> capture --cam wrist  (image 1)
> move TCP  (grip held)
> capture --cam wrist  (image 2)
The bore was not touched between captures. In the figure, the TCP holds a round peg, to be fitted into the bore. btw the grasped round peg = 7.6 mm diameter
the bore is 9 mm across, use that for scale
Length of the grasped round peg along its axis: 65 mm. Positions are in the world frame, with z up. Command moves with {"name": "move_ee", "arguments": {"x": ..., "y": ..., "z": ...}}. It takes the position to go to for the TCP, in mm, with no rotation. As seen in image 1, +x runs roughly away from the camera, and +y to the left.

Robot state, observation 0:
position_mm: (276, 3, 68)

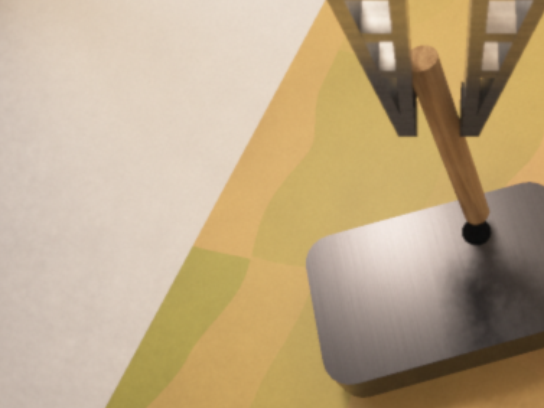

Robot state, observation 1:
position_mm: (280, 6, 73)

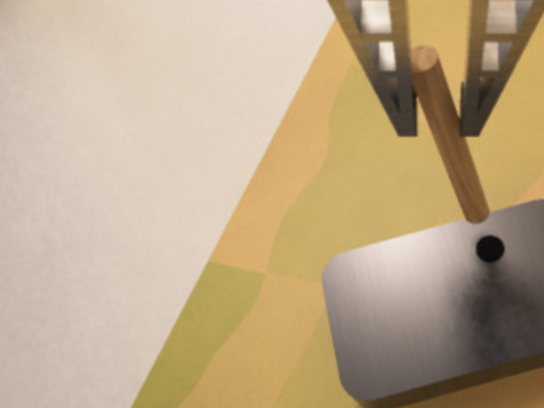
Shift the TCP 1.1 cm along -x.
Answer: {"name": "move_ee", "arguments": {"x": 269, "y": 6, "z": 73}}
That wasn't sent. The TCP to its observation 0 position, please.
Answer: {"name": "move_ee", "arguments": {"x": 276, "y": 3, "z": 68}}
